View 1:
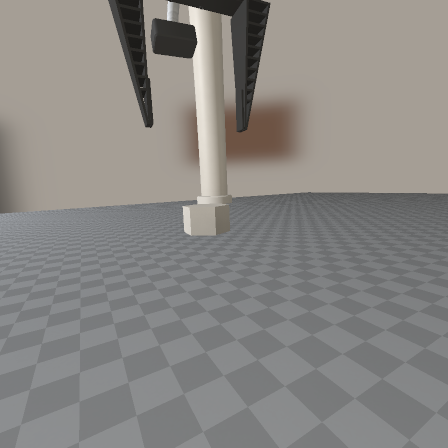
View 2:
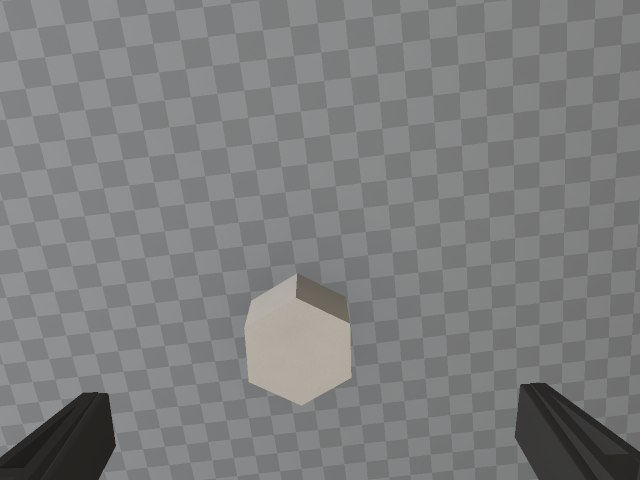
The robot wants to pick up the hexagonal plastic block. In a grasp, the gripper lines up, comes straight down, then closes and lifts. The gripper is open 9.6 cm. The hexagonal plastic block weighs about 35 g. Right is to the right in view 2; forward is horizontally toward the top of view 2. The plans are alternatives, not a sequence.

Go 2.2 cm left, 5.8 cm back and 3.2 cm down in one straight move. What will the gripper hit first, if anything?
Nothing

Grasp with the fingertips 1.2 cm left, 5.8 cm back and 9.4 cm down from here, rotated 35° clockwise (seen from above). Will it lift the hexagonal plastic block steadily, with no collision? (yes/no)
no

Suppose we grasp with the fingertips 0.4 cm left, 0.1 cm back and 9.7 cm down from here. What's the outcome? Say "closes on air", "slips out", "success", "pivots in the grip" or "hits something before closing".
slips out

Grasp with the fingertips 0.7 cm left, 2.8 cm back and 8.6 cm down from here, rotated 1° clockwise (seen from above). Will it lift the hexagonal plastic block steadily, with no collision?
Yes.

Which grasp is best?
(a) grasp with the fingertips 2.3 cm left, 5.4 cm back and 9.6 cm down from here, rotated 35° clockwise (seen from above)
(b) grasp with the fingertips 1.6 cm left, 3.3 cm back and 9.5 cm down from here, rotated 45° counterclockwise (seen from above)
(b)

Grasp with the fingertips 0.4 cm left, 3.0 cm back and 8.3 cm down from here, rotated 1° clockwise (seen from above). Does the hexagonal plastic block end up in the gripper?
Yes

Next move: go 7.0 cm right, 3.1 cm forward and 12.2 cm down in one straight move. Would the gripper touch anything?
Yes.

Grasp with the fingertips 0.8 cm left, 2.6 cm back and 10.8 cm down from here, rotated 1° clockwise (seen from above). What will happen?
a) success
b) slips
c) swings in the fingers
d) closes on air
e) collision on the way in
e

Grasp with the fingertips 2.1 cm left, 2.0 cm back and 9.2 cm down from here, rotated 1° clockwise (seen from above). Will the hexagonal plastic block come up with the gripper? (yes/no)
yes

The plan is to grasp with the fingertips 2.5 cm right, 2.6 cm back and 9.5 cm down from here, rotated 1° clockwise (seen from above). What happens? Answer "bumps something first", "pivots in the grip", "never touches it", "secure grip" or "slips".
bumps something first

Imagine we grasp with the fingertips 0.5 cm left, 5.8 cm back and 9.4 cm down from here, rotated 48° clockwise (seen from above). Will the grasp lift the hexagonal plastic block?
No.

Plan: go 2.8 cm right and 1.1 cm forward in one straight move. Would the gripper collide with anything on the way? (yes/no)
no

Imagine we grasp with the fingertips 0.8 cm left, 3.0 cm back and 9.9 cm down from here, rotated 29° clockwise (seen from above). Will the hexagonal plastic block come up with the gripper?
Yes.

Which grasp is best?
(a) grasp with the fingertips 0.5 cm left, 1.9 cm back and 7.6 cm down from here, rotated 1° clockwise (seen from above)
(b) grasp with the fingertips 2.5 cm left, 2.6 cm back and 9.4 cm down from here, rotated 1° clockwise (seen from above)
(b)
